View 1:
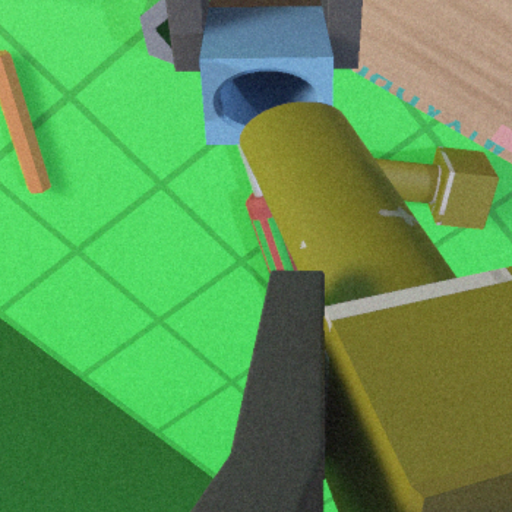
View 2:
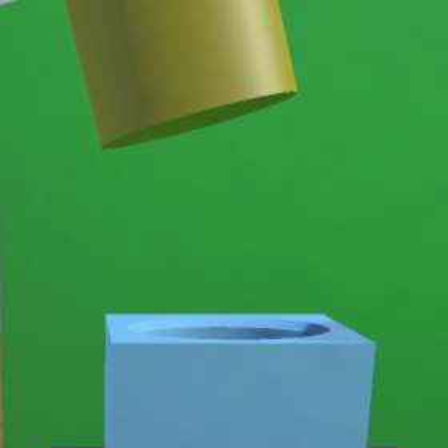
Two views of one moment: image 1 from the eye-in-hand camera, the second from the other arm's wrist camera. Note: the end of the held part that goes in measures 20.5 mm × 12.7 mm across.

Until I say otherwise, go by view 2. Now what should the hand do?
Swing the held part's tail end 15° right and 4° to the near side, pivoting on its tip. Move the held part 4.0 mm right and 3.9 mm to the far side. Then push it straight in.
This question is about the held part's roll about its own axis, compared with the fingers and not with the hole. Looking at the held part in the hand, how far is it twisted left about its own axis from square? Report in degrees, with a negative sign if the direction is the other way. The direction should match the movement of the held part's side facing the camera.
1
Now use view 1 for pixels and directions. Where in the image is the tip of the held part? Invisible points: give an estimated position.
(294, 133)
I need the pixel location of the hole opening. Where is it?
(268, 102)
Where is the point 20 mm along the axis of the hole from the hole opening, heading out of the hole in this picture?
(269, 145)
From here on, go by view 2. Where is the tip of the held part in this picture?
(197, 121)
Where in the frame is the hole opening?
(227, 327)
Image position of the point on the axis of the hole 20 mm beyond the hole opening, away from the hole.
(236, 141)
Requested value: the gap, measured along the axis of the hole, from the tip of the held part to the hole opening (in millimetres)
21.8
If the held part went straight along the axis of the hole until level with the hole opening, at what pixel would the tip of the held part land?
(190, 332)
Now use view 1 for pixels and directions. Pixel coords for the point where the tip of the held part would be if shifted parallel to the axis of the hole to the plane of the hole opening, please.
(290, 87)
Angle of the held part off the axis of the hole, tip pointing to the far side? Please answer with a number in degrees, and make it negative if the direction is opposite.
-7
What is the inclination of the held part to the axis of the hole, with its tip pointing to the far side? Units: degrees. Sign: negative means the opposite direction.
-7
